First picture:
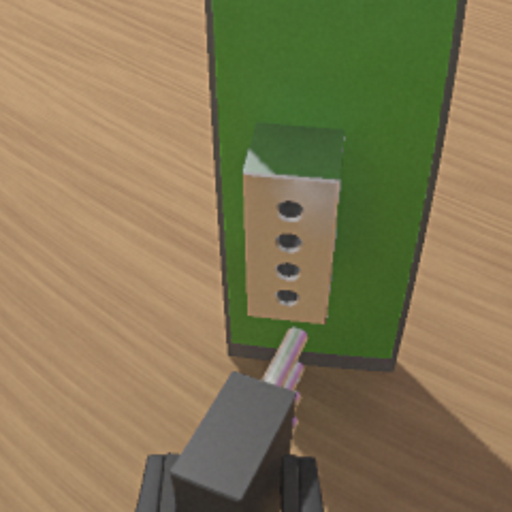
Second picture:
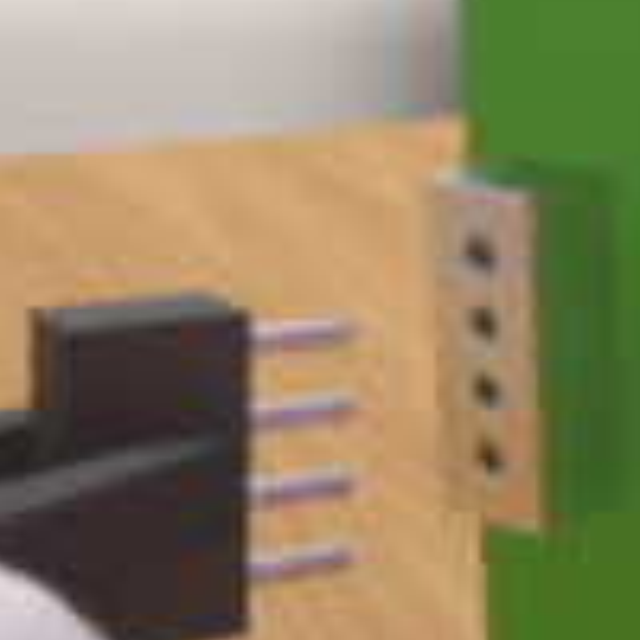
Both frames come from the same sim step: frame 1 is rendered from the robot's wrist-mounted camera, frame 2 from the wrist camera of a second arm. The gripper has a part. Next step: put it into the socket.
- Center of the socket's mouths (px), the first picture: [288, 257]
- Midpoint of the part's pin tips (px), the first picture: [293, 381]
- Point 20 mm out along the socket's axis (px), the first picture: [271, 348]
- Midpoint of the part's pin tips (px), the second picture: [346, 445]
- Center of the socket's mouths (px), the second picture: [482, 359]
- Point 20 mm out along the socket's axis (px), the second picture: [349, 406]
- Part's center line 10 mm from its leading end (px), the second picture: [255, 459]
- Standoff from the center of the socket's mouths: 25 mm
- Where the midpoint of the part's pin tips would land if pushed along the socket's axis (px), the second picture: [510, 384]
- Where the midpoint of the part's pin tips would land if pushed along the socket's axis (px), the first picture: [311, 267]
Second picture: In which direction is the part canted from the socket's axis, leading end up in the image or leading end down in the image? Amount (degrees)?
Down, 10.3°
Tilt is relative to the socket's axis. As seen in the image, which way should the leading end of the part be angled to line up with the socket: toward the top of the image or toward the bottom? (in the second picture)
top
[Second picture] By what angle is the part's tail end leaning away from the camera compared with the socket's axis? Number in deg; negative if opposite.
10.7
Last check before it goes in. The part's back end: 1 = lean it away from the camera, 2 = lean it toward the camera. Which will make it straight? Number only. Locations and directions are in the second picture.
2
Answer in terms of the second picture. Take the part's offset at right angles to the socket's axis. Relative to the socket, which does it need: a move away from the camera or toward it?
away
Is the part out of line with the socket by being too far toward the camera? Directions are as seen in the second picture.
Yes
